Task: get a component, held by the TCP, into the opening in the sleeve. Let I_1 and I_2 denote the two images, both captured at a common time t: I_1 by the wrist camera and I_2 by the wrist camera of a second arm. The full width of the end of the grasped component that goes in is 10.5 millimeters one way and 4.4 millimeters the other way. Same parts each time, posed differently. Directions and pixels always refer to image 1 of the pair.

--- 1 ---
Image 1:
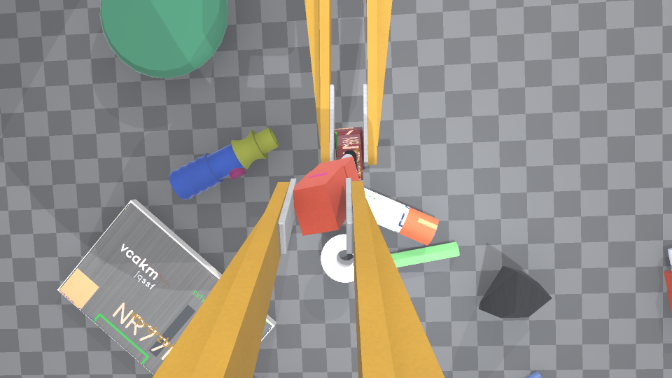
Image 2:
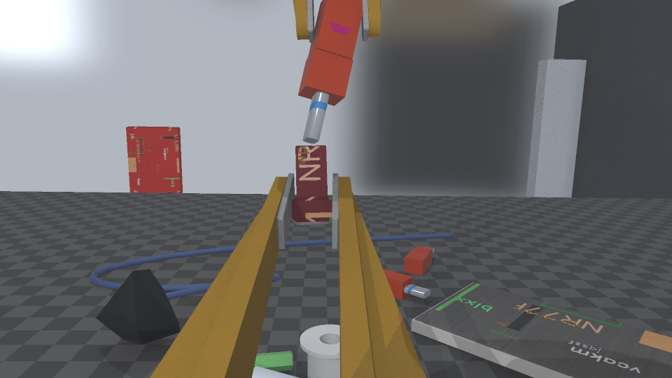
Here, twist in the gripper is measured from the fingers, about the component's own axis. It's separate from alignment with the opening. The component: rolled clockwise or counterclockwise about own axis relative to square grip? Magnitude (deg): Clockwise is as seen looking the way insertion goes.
16 degrees counterclockwise
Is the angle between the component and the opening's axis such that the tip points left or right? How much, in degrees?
14 degrees right
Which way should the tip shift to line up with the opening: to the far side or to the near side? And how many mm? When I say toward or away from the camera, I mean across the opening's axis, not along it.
0.1 mm to the near side
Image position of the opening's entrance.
(350, 163)
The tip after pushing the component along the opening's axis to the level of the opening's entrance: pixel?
(350, 163)
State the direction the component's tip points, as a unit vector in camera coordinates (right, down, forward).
[0.26, -0.33, 0.91]

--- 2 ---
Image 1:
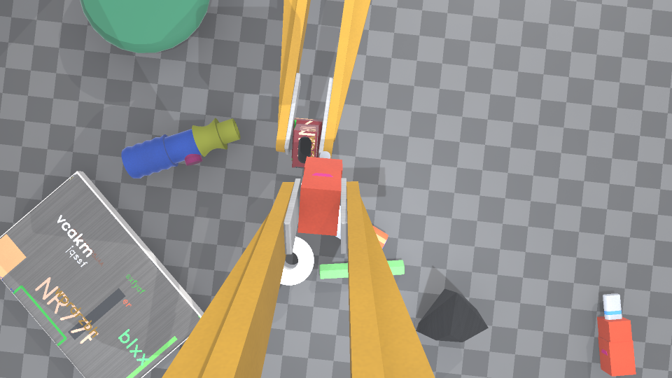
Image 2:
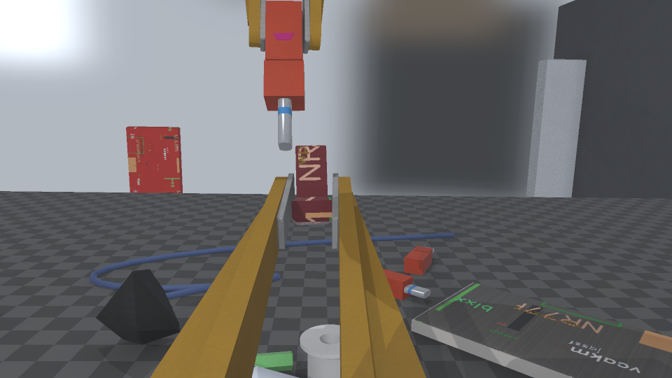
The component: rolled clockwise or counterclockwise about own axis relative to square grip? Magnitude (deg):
6 degrees clockwise
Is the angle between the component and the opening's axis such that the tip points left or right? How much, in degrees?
1 degree right
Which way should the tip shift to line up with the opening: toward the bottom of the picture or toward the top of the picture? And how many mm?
4.9 mm up
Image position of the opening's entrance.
(304, 150)
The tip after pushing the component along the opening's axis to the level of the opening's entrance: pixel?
(324, 161)
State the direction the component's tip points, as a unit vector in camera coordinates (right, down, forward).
[0.01, -0.36, 0.93]

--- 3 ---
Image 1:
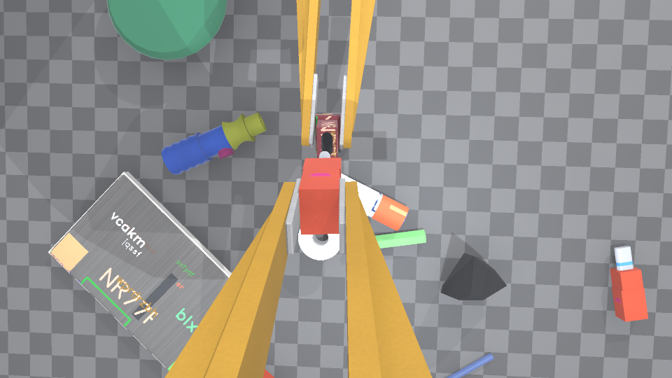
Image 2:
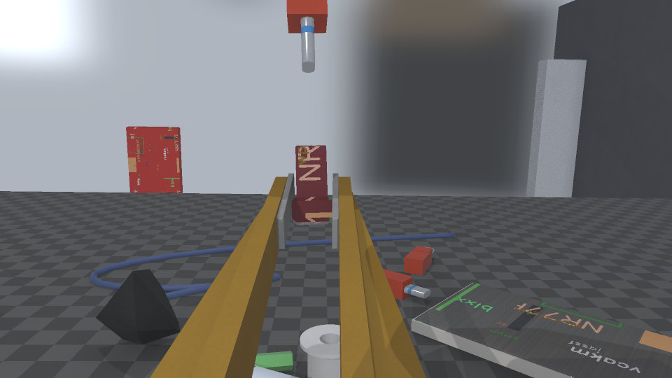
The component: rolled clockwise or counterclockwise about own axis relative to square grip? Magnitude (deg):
0 degrees
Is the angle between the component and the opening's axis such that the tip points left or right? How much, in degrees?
0 degrees
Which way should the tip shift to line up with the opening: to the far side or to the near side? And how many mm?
0.0 mm
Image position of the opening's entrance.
(327, 144)
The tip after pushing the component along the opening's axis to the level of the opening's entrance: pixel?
(327, 144)
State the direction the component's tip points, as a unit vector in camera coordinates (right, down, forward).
[0.01, -0.36, 0.93]

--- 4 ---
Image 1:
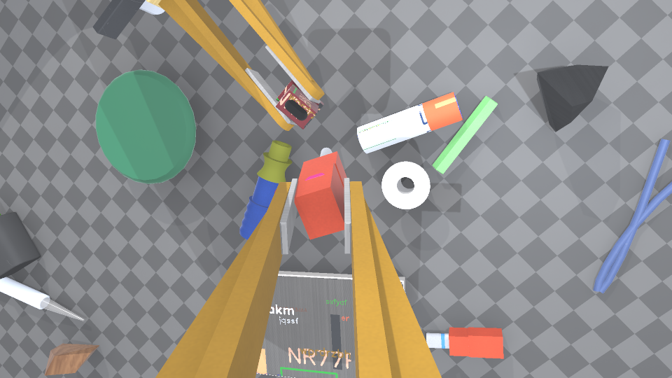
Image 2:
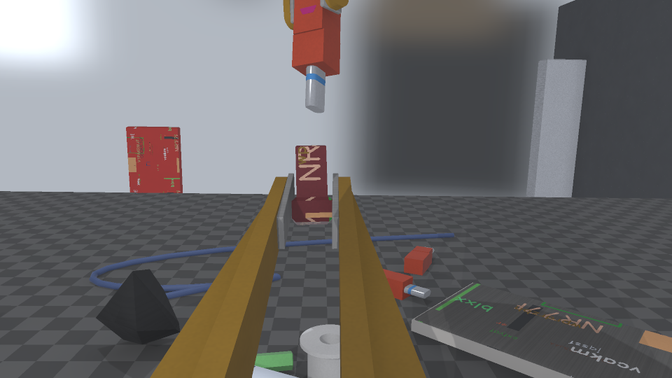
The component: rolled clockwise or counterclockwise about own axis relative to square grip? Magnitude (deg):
19 degrees counterclockwise
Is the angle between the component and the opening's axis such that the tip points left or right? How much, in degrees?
2 degrees right
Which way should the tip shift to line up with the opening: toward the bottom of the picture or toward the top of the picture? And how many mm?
15.8 mm up
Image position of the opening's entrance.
(296, 110)
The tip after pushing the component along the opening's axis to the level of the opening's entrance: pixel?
(330, 145)
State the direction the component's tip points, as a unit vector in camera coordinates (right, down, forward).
[0.04, -0.40, 0.91]

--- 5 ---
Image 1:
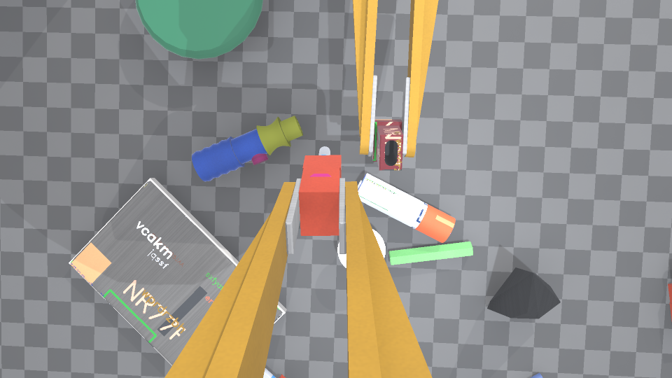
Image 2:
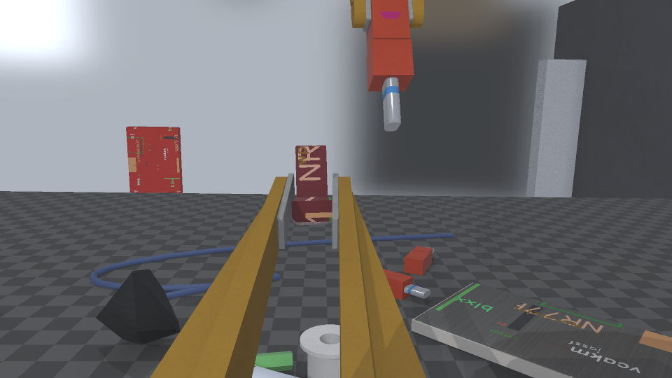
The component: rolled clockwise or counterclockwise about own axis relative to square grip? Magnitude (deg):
0 degrees
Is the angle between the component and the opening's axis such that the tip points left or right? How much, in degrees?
0 degrees
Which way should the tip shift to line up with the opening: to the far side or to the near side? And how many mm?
3.4 mm to the far side
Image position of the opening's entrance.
(391, 153)
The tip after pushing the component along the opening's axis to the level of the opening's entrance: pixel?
(325, 152)
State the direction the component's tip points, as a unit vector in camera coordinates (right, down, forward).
[0.01, -0.41, 0.91]
